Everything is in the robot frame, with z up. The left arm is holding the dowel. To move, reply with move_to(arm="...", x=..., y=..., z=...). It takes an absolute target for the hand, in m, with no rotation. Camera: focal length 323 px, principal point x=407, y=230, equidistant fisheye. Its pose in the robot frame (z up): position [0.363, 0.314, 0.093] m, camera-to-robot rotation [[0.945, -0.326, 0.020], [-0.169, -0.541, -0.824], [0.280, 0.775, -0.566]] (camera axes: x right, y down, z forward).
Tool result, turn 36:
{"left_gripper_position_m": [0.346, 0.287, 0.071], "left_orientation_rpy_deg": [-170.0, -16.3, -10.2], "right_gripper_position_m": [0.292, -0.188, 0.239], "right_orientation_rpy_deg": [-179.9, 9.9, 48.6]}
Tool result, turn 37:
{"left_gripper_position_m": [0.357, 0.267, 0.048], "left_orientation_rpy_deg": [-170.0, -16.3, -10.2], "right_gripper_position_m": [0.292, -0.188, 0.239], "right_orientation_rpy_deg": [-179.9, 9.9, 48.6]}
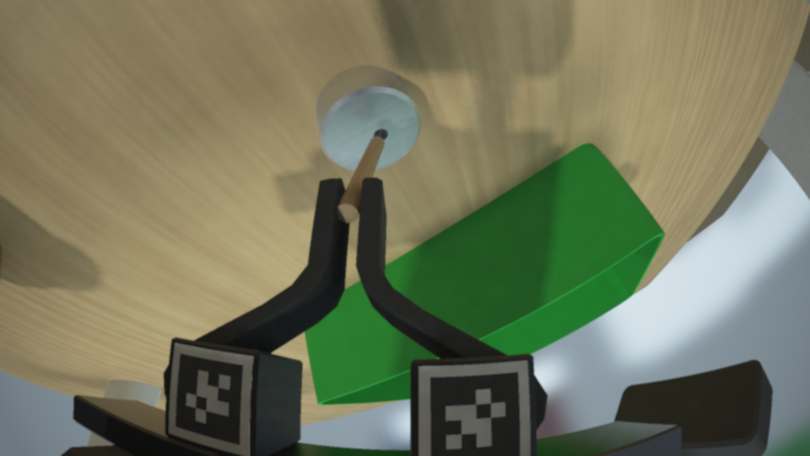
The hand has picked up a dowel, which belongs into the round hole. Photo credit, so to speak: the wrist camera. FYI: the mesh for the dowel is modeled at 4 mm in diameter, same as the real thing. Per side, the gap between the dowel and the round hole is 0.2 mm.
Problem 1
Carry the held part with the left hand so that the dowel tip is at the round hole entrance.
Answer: move_to(arm="left", x=0.359, y=0.262, z=0.039)
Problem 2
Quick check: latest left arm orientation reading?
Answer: [-170.0, -16.3, -10.2]
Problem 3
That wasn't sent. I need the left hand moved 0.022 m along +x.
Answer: move_to(arm="left", x=0.379, y=0.267, z=0.048)
